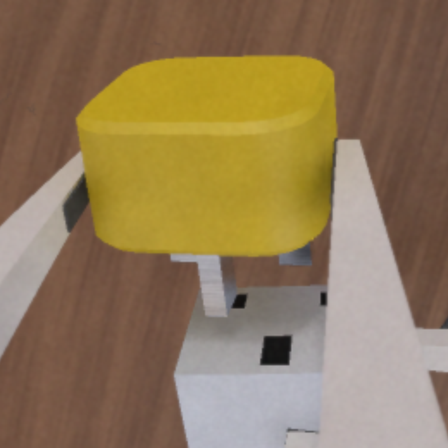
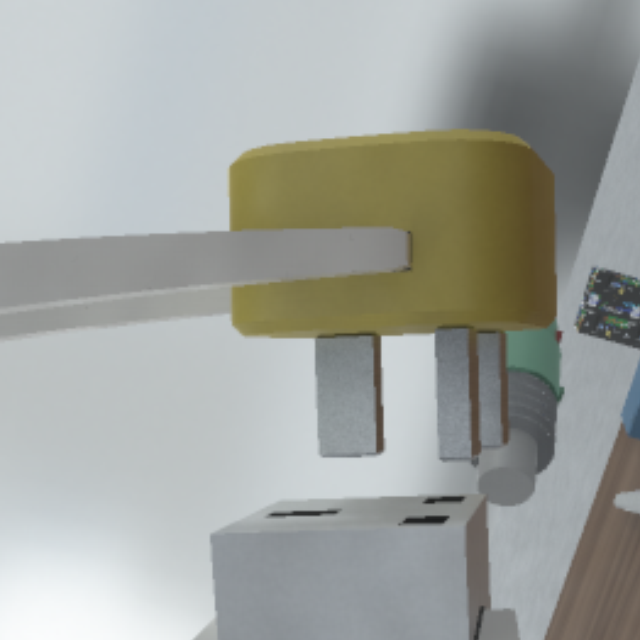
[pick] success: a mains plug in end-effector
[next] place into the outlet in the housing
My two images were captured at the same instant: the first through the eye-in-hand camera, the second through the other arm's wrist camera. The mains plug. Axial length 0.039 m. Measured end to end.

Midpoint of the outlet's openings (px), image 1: (279, 326)
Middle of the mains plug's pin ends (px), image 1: (231, 285)
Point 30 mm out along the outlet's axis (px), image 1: (264, 179)
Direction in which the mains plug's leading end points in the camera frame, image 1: [0.03, 0.95, 0.32]
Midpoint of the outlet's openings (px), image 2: (360, 511)
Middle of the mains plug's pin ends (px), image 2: (406, 454)
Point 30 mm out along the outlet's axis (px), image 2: (352, 273)
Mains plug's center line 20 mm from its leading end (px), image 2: (401, 303)
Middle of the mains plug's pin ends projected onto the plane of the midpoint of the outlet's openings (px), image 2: (408, 502)
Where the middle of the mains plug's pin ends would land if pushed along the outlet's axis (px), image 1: (235, 313)

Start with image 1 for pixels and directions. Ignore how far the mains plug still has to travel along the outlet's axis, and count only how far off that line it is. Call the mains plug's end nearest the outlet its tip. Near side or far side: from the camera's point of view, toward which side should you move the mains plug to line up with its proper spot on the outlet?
Near side

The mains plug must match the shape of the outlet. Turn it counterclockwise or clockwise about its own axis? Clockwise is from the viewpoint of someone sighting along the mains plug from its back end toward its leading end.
Counterclockwise

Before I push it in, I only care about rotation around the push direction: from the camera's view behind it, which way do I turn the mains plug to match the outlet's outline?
Counterclockwise

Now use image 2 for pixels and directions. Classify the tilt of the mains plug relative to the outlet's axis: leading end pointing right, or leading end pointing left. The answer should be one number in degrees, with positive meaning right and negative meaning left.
0

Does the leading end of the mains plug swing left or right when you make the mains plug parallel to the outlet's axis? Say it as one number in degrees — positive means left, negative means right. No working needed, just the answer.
0

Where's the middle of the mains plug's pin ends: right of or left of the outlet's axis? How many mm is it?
6.2 mm right

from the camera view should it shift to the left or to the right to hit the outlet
to the left
